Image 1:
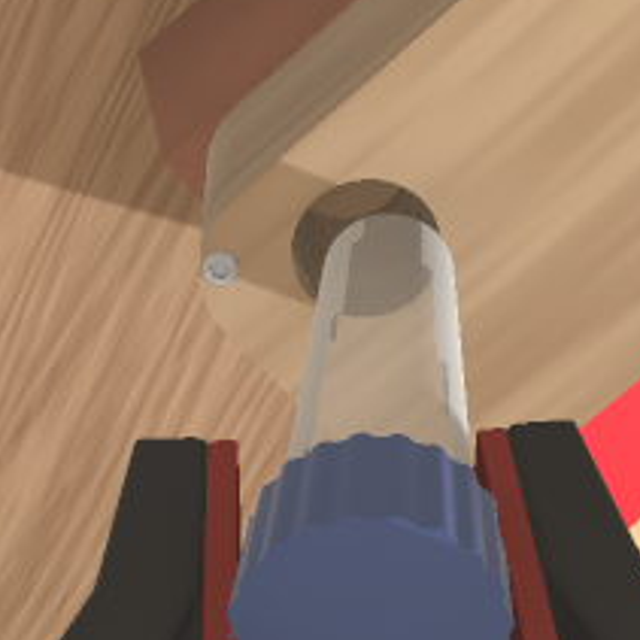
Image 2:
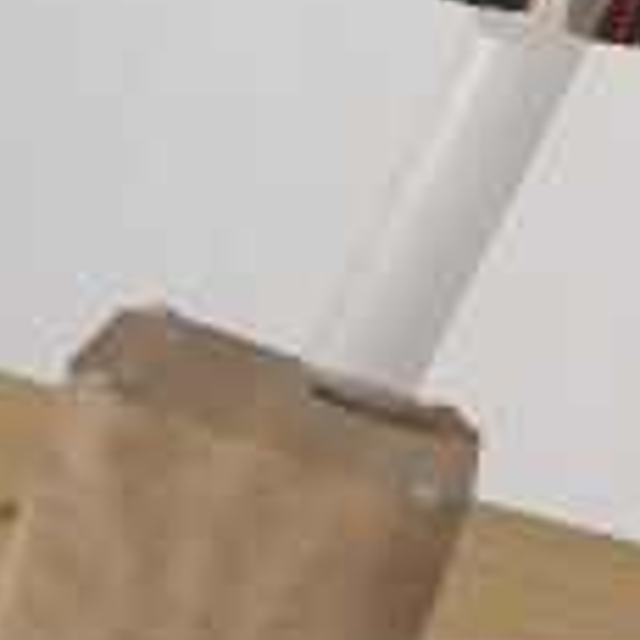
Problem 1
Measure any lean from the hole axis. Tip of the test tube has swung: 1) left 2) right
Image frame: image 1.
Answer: 2
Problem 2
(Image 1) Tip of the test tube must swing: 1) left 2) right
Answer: 1
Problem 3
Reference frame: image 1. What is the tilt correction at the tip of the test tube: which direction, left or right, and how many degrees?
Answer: Left, 5°
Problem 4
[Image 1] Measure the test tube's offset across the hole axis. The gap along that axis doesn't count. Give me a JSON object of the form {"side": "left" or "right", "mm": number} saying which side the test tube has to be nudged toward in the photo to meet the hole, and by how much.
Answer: {"side": "left", "mm": 1.9}
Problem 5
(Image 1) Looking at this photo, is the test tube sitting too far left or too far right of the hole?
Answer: It's sitting too far right.
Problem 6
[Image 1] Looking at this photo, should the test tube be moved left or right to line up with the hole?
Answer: It should be moved left.
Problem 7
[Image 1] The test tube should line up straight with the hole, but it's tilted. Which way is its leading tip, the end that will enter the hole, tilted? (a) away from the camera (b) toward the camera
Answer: a
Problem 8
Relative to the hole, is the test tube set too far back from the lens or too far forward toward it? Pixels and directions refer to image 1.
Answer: Too far back from the lens, 3.2 mm.
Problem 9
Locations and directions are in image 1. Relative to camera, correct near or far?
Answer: Near
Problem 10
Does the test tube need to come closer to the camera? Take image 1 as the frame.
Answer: Yes.
